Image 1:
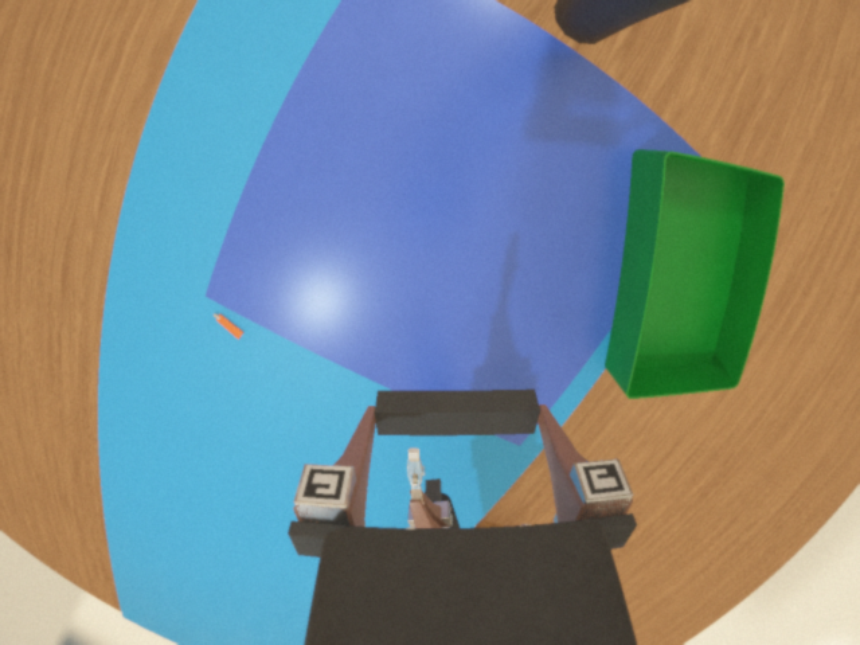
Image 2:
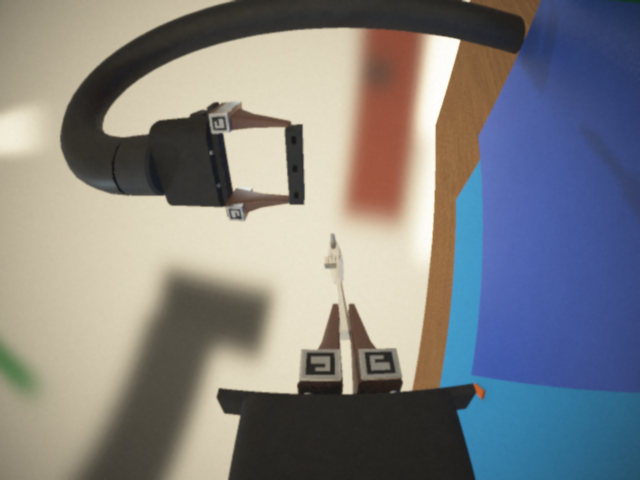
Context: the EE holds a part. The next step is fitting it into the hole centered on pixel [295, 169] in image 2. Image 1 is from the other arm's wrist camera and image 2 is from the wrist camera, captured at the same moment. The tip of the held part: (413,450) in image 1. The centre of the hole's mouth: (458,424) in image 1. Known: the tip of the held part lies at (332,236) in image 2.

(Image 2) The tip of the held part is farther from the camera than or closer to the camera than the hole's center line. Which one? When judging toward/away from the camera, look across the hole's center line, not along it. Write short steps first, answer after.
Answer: Image 2: tip at (332,236), hole at (295,169)
Image 1: tip at (413,450), hole at (458,424)
Let g be the gap along the axis, d the offset away from image 2's camera, and s the offset to the right in image 2
s ≈ 31.9 mm
In image 2 it looks 43.2 mm out along the axis: 0.47 g + 0.87 d - 0.11 s = 43.2
In image 1 it looks 18.0 mm out along the axis: 0.66 g + 0.12 d - 0.74 s = 18.0
Solving: g = 59.1 mm, d = 21.8 mm
So: farther

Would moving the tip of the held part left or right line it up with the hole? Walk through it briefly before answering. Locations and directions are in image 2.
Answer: Tip at (332,236), hole at (295,169)
Gap along the axis ≈ 59.3 mm
Pushed straight in, it lands at (331,193)
Its miss has a component of 37.3 px right
Scale that way ≈ 1.17 px/mm
Offset = 37.3 / 1.17 = 31.9 mm
So: left
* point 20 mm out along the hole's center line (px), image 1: (457,450)
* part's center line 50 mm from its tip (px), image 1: (416,488)
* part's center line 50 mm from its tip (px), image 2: (339,289)
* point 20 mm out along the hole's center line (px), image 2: (293,181)
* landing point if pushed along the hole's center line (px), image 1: (410,380)
